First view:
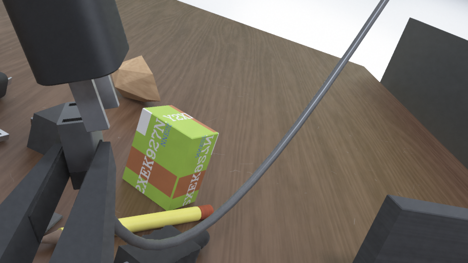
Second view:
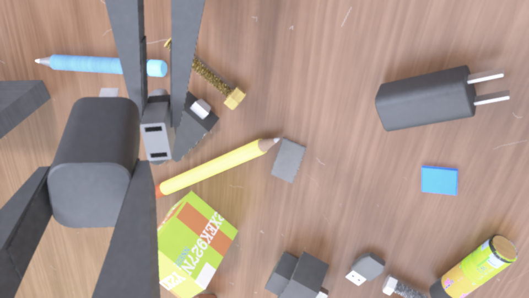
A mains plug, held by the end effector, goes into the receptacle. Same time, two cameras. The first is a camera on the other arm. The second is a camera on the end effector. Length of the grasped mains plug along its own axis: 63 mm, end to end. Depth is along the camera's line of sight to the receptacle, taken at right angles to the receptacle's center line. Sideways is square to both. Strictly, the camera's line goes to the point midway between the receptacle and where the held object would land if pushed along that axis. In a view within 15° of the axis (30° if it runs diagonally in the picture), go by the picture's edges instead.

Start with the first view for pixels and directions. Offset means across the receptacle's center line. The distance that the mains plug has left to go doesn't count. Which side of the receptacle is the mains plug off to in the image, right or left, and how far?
Right, 8 mm
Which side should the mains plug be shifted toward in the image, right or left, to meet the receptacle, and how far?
Left, 8 mm
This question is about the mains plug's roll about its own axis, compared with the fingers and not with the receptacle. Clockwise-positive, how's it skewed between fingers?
+8.1°
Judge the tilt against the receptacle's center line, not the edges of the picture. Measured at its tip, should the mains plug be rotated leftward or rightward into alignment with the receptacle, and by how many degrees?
Leftward, 6.9°
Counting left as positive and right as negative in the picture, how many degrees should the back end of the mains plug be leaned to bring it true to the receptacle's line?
-6.9°
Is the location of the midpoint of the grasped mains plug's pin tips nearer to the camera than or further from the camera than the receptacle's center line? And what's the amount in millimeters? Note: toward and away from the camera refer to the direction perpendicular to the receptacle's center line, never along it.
24 mm nearer
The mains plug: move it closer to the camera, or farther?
Farther
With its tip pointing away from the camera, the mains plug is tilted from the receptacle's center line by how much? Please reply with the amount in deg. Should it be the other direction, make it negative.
1.4
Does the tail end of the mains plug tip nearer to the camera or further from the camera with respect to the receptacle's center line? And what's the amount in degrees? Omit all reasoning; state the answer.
1.4° nearer
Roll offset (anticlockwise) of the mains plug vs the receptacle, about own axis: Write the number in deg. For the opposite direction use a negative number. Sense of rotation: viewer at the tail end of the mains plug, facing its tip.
-8.4
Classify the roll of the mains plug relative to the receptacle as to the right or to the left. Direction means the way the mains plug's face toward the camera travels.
Left
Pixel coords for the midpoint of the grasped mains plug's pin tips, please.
[104, 118]
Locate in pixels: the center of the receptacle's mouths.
[76, 111]
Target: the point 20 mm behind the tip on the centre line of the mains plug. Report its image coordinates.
[81, 55]
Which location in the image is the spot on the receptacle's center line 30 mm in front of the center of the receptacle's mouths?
[55, 22]
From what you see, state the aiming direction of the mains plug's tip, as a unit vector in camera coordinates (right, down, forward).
[0.17, 0.84, 0.51]
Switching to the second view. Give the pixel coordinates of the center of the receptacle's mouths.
[156, 142]
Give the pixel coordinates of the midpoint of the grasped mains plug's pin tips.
[111, 104]
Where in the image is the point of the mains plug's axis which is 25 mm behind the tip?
[104, 135]
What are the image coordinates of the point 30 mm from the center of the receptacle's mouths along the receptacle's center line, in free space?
[146, 185]
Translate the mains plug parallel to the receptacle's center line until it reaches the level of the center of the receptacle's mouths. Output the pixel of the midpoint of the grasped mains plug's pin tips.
[114, 97]
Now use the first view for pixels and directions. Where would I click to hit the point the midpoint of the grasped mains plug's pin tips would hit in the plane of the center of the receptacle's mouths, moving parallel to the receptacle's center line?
[108, 137]
